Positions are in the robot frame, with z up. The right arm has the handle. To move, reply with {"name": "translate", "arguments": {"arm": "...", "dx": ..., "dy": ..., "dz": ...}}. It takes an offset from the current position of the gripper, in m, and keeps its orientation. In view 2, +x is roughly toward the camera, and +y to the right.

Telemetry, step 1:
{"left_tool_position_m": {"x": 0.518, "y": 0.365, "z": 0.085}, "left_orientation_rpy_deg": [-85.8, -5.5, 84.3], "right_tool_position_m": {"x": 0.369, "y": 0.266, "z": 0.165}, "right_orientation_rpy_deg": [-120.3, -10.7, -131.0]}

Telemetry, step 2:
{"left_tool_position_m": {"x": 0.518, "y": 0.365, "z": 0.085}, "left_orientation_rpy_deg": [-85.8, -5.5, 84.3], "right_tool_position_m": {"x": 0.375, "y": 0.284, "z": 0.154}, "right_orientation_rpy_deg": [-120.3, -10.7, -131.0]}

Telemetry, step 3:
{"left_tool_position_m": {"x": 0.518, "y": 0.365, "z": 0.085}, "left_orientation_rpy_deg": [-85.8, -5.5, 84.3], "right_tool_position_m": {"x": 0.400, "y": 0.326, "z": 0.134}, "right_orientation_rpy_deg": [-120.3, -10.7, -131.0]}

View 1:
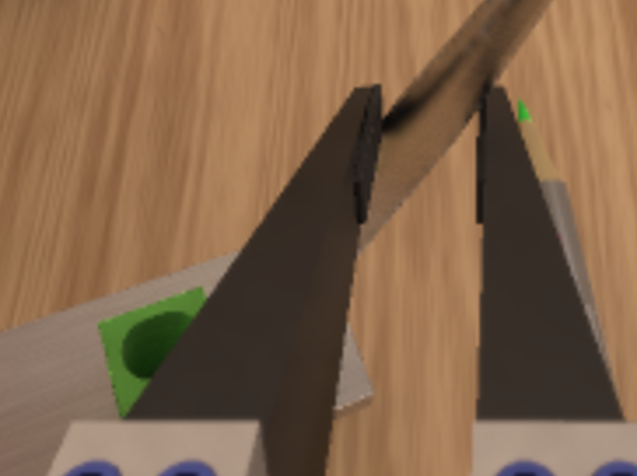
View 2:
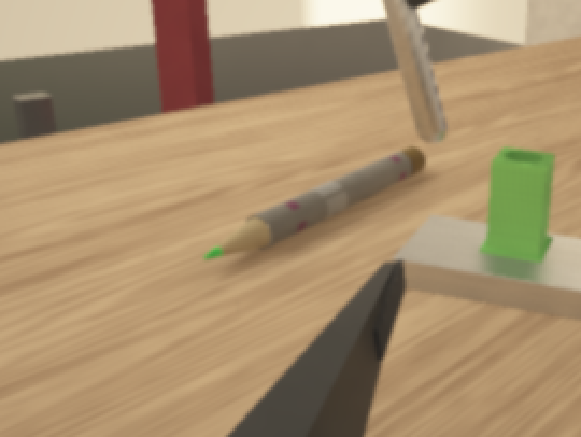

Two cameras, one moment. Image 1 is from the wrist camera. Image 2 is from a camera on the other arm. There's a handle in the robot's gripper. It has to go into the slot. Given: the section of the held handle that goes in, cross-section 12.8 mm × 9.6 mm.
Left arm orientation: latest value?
[-85.8, -5.5, 84.3]
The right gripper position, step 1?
{"x": 0.369, "y": 0.266, "z": 0.165}
